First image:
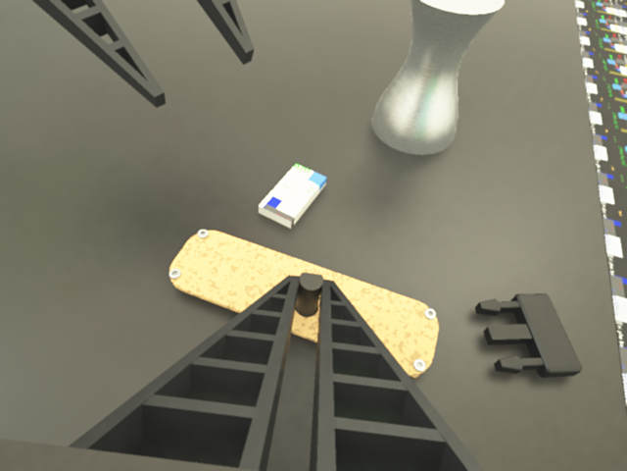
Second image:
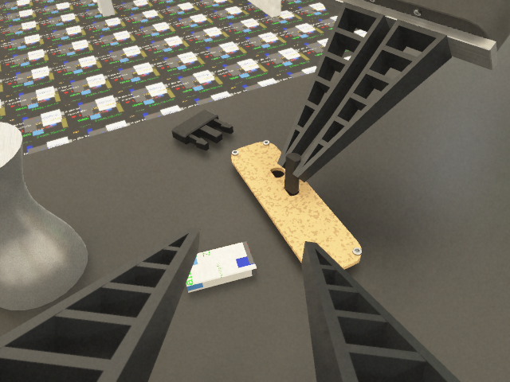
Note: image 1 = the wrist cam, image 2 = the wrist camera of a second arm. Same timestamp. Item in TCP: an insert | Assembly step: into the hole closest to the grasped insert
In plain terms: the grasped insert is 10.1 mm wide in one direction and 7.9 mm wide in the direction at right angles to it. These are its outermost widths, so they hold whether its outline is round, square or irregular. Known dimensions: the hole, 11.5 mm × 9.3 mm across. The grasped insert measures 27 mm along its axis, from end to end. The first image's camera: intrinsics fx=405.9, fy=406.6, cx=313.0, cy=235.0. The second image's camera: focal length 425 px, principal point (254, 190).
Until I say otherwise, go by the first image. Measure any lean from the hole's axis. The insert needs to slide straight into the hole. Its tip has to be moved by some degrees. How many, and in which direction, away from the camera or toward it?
4 degrees, toward the camera.

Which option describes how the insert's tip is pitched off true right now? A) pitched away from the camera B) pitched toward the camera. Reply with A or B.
A

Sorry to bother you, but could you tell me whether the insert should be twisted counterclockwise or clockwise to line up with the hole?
Clockwise

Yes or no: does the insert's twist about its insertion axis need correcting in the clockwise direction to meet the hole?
Yes
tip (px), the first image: (306, 305)
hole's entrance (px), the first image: (306, 306)
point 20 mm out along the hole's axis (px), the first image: (309, 284)
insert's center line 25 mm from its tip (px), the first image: (311, 281)
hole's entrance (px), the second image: (291, 190)
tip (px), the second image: (291, 189)
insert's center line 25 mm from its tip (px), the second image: (293, 160)
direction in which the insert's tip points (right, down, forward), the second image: [0.00, 0.77, 0.64]
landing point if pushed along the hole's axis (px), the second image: (291, 190)
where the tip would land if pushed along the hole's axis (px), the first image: (306, 306)
